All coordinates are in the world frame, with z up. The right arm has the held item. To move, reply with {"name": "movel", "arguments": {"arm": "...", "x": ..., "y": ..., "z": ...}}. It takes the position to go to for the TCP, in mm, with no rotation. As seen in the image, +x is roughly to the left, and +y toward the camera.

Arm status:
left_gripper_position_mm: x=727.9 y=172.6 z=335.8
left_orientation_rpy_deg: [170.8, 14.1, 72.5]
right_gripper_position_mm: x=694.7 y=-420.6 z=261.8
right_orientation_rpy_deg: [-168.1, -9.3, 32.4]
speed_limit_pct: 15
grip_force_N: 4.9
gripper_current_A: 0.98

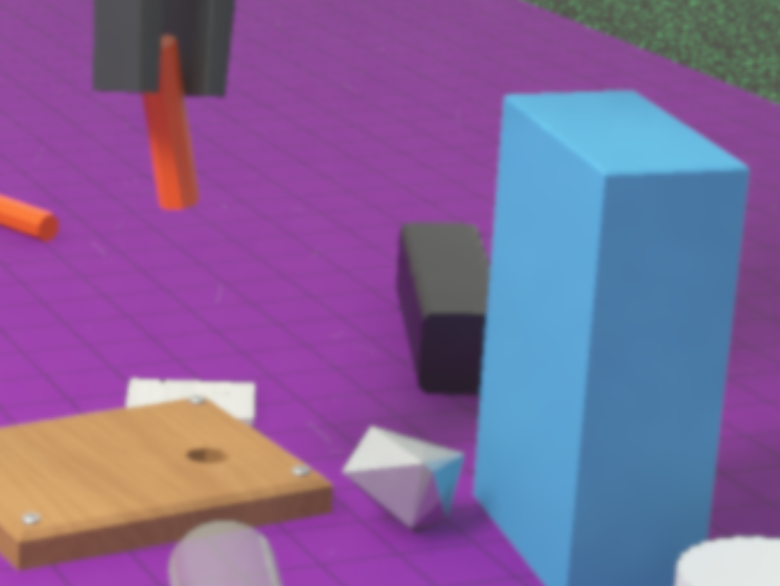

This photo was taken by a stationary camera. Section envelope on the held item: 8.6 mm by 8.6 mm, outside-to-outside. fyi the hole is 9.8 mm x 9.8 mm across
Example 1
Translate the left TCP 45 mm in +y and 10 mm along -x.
{"name": "movel", "arguments": {"arm": "left", "x": 717.9, "y": 217.6, "z": 335.8}}
